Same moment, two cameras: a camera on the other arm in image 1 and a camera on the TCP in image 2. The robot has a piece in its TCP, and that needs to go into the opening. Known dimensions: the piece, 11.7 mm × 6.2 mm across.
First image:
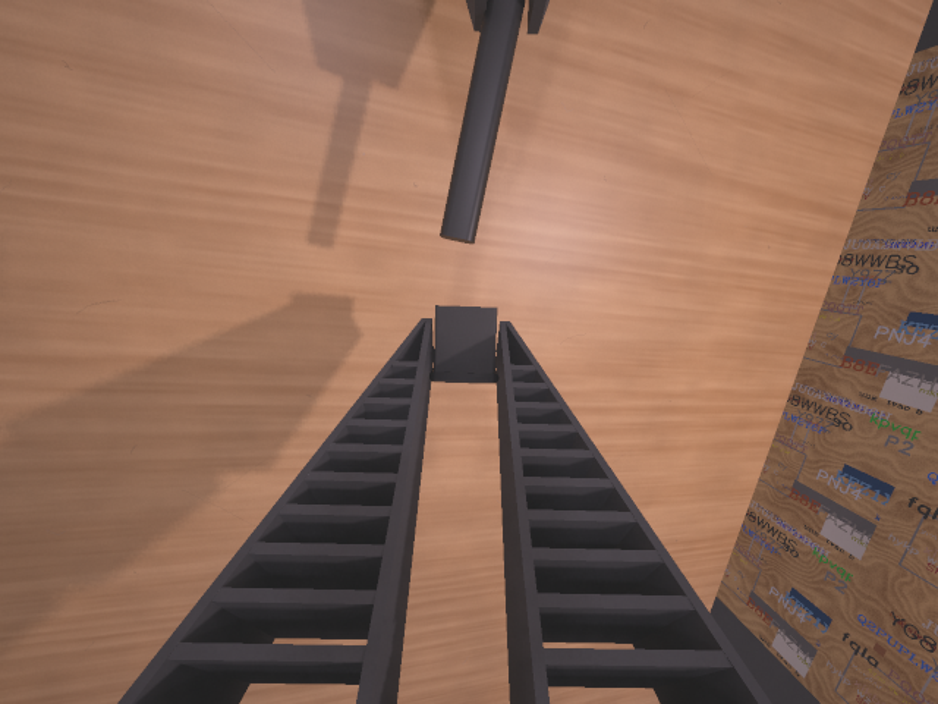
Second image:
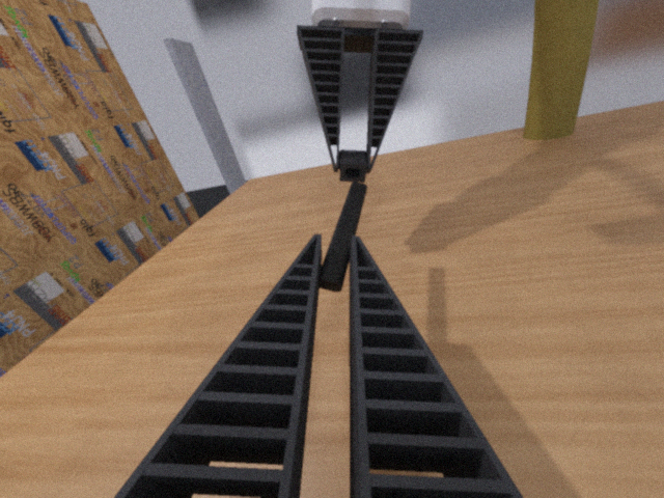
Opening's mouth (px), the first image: (466, 306)
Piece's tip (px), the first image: (457, 239)
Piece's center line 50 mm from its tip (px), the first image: (490, 79)
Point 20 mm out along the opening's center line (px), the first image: (468, 245)
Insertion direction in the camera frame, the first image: [-0.03, 0.99, 0.10]
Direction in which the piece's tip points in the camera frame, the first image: [-0.21, 0.97, 0.10]
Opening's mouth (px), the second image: (352, 173)
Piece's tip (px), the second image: (359, 186)
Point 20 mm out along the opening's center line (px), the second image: (353, 186)
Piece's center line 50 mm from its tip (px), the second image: (346, 229)
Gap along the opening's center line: 21.6 mm
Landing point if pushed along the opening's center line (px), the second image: (358, 172)
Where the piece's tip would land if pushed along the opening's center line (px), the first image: (455, 306)
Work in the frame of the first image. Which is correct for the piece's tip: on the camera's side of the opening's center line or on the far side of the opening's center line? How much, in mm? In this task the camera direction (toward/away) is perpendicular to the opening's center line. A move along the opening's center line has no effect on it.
Camera's side, 0.4 mm
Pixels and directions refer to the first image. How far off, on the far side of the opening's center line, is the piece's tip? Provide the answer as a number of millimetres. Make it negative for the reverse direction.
-0.4
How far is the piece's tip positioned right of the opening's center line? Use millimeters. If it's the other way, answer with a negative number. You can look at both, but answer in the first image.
-3.8
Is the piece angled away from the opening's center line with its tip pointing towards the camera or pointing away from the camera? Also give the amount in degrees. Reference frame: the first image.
Away, 1°
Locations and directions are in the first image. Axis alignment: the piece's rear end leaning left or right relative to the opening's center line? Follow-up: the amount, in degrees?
Right, 10°
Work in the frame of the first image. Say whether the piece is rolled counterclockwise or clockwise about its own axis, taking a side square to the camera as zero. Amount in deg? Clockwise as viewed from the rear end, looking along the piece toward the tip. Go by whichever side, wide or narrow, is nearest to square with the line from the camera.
Clockwise, 10°
